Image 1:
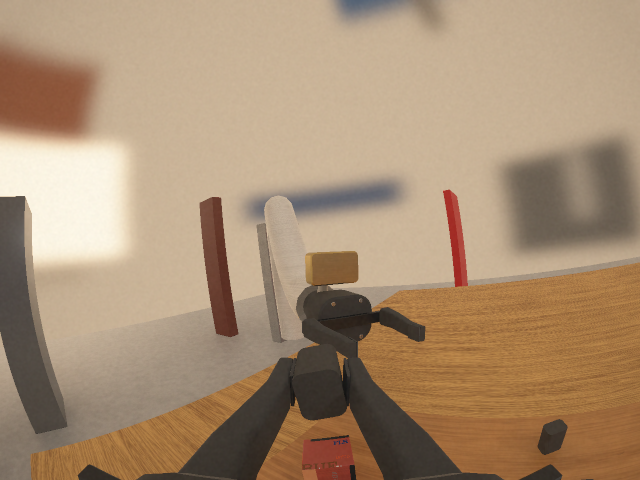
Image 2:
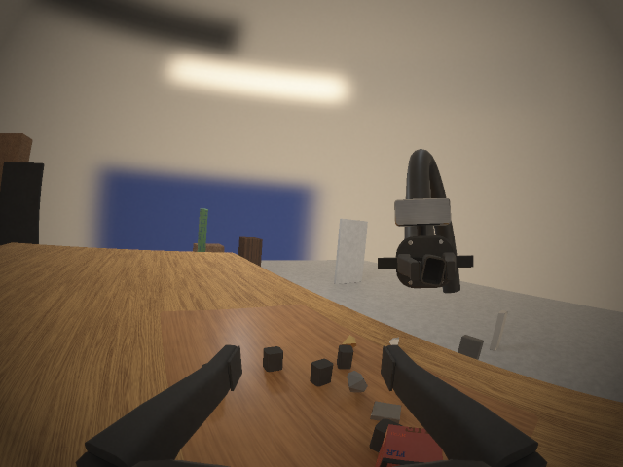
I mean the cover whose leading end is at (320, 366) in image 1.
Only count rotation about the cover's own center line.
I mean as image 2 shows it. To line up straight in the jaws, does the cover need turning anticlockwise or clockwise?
anticlockwise
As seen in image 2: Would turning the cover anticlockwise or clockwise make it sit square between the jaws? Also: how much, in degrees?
anticlockwise, 12 degrees
